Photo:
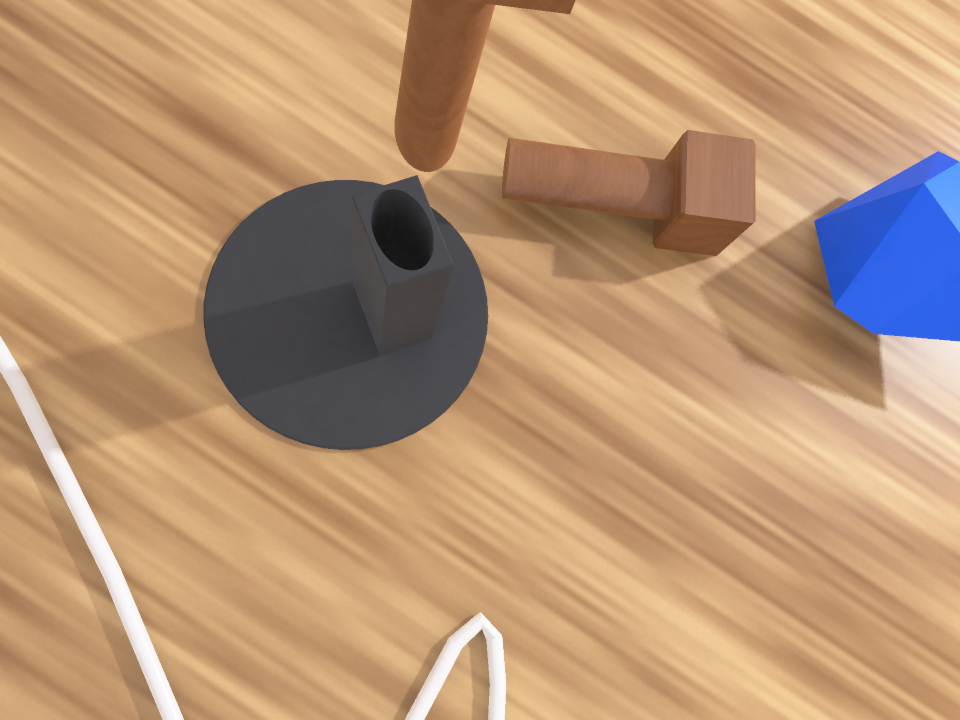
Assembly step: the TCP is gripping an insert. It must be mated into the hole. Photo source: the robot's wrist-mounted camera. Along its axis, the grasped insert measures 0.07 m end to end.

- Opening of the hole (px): [402, 229]
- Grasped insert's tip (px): [426, 127]
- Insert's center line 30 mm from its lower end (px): [449, 18]
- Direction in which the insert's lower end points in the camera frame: [-0.18, 0.30, 0.94]
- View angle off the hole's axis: 23°
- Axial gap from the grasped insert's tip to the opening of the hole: 30.9 mm
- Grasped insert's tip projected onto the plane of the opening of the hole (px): [416, 197]
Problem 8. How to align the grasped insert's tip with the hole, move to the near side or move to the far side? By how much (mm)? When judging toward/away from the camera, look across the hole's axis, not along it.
Near side, 7.8 mm
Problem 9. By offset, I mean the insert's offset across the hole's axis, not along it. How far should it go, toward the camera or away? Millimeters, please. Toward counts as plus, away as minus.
+7.8 mm
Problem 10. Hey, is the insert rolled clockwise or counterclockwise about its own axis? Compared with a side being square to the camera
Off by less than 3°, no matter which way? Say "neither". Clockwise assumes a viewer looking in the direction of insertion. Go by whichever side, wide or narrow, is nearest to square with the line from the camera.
Counterclockwise
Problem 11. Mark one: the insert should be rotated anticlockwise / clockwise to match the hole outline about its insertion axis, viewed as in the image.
anticlockwise
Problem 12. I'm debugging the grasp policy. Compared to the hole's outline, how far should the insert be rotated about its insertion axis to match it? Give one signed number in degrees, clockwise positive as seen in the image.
-23°
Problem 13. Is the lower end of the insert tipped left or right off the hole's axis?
Left
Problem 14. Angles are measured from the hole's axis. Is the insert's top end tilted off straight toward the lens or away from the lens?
Away from the lens, 4 degrees.
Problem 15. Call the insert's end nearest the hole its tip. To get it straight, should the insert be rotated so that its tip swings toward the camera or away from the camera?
Away from the camera
